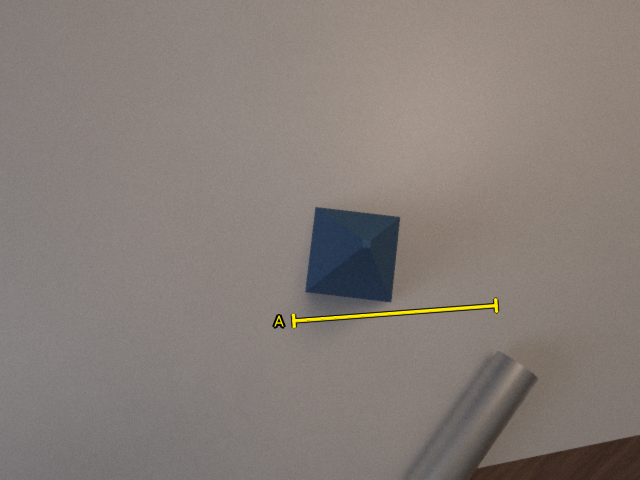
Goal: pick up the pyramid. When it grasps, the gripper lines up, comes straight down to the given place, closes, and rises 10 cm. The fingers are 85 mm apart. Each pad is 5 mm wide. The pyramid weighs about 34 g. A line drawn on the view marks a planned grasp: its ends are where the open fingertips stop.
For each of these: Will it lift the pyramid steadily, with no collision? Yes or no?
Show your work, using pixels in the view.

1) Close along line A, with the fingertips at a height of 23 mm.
Open fingertips: (293, 320) and (496, 305)
Way in: clear.
Between the pads: nothing. They close 9 mm to the side of it.
Answer: No
